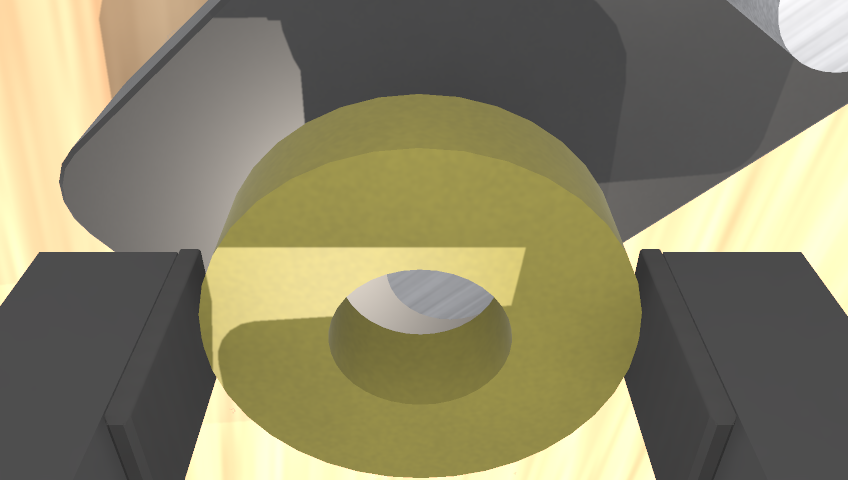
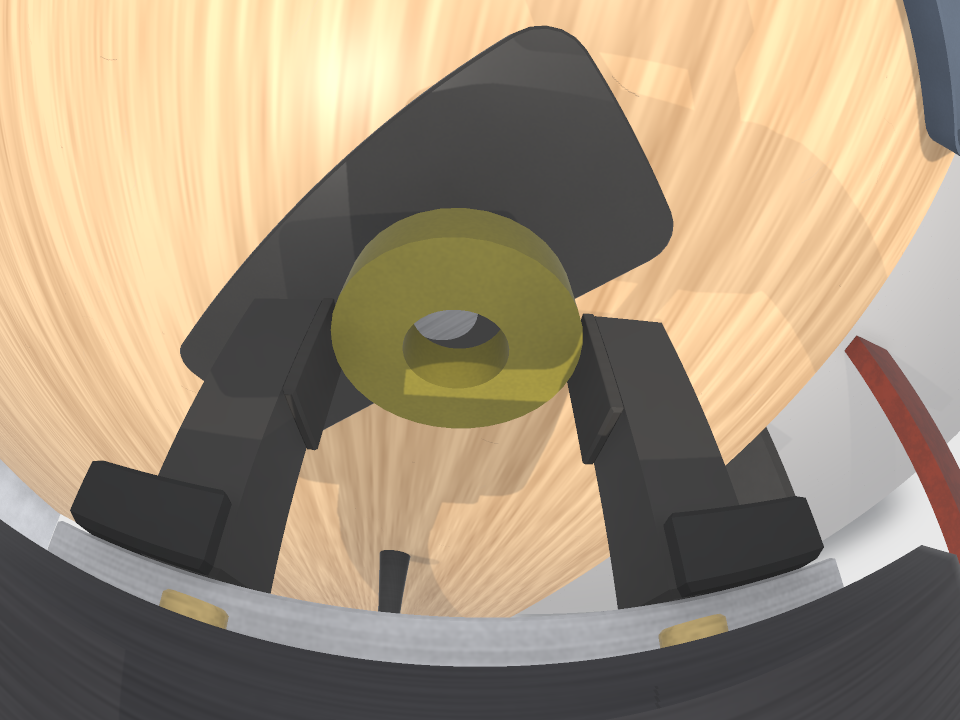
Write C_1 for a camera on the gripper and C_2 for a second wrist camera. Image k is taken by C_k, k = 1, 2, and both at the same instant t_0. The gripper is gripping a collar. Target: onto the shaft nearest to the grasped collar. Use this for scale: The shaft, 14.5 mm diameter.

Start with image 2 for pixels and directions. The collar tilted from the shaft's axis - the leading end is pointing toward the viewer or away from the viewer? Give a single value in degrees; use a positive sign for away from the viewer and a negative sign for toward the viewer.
1

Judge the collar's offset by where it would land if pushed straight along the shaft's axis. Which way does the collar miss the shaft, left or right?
right

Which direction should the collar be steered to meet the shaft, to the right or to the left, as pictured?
It should be steered to the left.

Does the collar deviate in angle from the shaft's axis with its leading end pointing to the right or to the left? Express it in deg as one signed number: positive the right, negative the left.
-1
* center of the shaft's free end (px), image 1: (451,269)
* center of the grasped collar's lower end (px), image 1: (420,274)
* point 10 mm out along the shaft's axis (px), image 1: (456,330)
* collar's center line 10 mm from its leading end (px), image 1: (420,336)
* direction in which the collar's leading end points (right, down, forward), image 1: [0.00, -0.58, 0.81]
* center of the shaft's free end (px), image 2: (439,311)
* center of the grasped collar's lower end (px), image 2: (458,313)
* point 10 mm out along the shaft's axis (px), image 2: (434,347)
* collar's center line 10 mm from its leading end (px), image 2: (455,349)
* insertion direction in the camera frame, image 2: [0.01, -0.70, 0.71]
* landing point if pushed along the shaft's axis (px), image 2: (458,311)
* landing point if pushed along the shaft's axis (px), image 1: (420,271)
